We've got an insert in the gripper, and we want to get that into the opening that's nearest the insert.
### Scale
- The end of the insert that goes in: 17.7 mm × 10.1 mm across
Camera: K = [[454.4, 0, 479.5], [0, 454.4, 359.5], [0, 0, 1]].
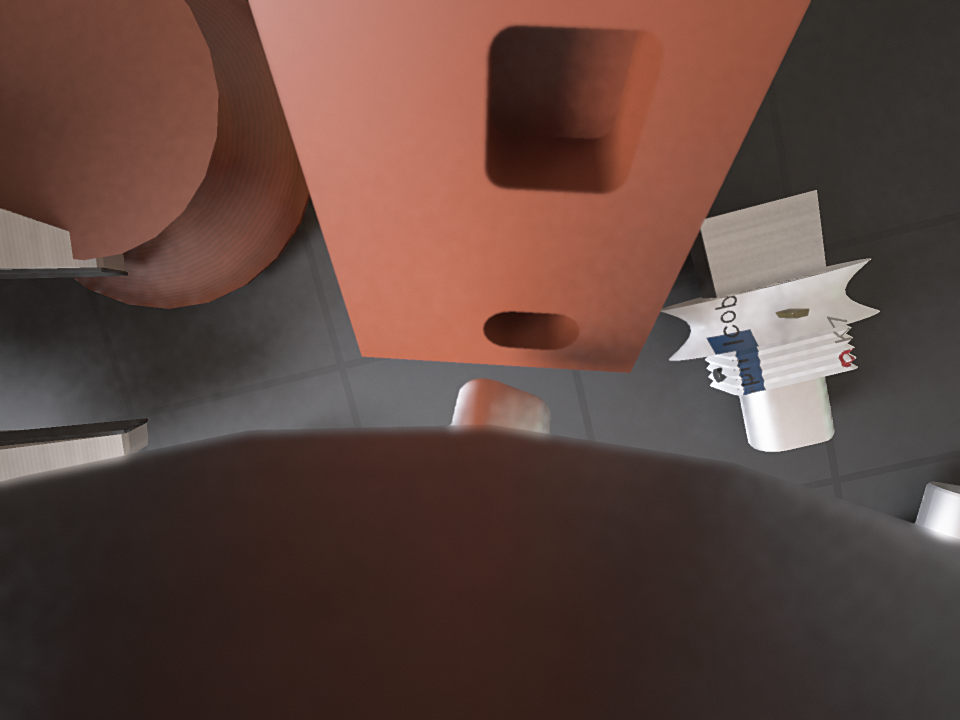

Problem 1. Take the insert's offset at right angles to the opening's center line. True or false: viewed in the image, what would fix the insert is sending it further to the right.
True
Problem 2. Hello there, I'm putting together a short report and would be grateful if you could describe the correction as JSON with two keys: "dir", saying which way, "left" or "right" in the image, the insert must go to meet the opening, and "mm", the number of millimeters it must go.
{"dir": "right", "mm": 5}
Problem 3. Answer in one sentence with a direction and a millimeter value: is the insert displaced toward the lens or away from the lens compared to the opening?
It is displaced 6 mm away from the lens.
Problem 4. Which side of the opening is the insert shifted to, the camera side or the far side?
The far side, 6 mm.
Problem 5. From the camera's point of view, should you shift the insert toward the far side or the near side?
The near side
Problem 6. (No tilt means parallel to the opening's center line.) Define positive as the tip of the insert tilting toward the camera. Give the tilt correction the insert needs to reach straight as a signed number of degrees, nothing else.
5.8
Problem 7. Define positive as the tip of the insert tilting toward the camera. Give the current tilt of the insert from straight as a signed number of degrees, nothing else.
-5.8
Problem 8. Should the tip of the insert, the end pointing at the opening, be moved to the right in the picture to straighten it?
No
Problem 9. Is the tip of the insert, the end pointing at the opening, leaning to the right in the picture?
Yes
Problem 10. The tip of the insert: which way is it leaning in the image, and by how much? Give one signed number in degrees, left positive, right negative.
-4.8°
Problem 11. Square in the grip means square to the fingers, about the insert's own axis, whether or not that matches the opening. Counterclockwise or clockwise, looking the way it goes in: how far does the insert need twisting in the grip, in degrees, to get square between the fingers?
counterclockwise, 20.7 degrees
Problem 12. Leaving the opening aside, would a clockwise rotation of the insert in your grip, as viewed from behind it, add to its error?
Yes
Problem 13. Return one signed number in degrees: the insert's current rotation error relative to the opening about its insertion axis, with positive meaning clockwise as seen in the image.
20.5
